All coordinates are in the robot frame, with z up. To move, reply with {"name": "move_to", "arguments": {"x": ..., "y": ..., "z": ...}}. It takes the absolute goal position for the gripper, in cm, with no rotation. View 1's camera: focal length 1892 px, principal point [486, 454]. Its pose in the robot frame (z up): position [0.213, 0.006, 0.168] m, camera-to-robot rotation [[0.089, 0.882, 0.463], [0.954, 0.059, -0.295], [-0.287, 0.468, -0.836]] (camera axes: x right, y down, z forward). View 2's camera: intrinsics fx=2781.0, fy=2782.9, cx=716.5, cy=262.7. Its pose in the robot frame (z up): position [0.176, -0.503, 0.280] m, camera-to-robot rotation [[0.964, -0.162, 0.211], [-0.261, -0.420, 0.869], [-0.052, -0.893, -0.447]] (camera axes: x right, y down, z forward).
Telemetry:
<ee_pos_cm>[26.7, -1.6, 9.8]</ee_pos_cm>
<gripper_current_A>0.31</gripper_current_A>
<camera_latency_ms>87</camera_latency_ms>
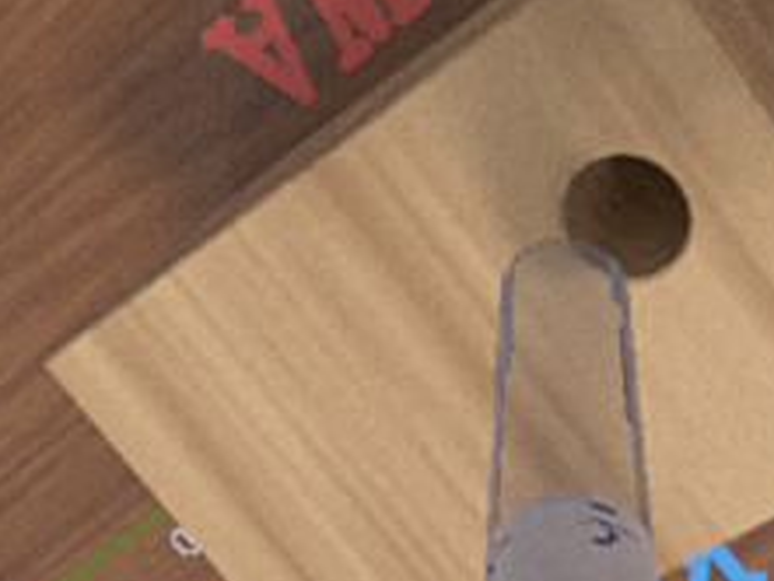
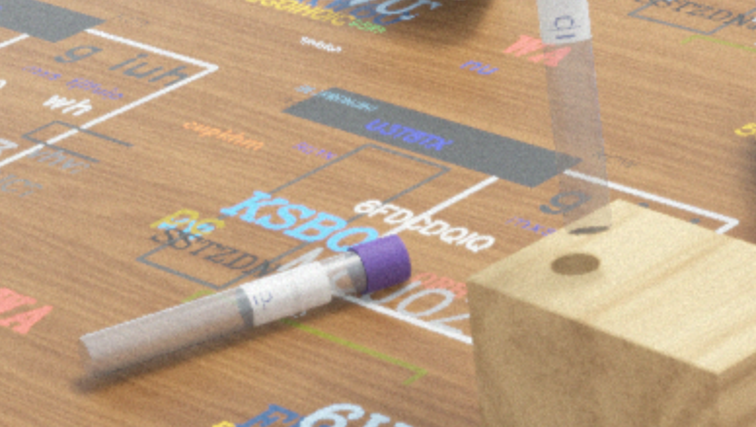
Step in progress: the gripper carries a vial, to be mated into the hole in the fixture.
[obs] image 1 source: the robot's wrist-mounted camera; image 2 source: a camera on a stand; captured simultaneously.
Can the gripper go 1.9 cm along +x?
{"name": "move_to", "arguments": {"x": 28.6, "y": -1.6, "z": 9.8}}

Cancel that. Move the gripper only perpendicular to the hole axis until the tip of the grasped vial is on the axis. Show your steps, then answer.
Now at [26.7, -1.6, 9.8]
Move by [-0.3, 0.3, 0.0]
x: 26.7 - 0.3 = 26.4
y: -1.6 + 0.3 = -1.3
z: 9.8 + 0.0 = 9.8
Final answer: {"name": "move_to", "arguments": {"x": 26.4, "y": -1.3, "z": 9.8}}
